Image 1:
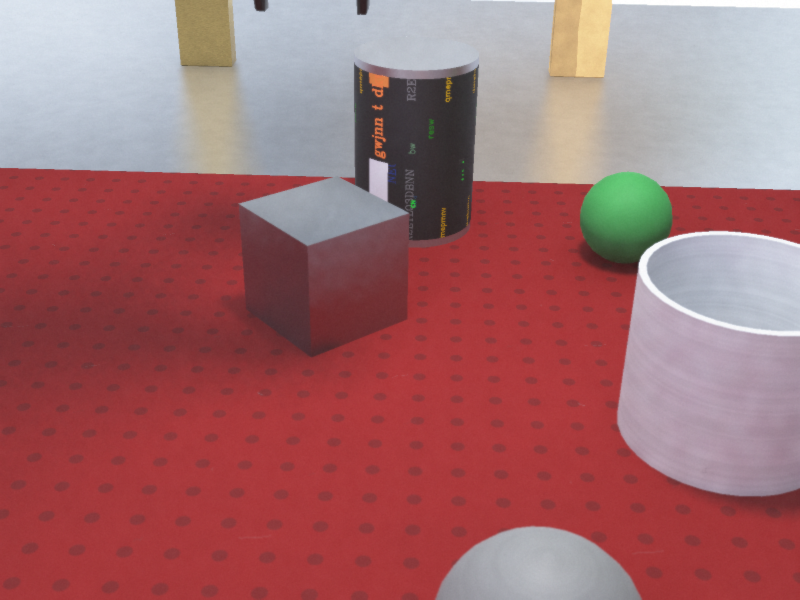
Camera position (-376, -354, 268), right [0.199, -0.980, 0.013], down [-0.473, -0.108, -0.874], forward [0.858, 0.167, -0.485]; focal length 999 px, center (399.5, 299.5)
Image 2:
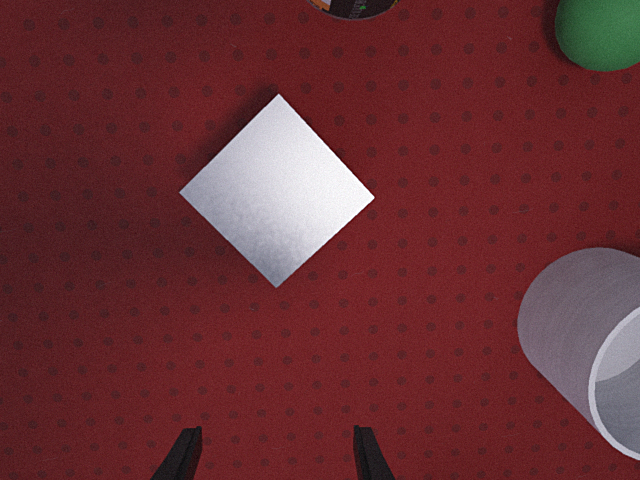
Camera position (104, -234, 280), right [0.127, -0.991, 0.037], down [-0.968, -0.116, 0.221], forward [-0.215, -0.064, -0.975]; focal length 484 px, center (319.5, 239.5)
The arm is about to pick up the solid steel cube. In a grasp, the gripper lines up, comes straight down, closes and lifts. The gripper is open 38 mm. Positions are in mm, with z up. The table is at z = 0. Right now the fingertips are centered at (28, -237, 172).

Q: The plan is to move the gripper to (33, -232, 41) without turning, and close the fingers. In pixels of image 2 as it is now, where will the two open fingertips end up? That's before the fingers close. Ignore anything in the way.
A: (244, 270) and (318, 271)

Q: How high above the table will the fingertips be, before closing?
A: 41 mm

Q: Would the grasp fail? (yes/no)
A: yes
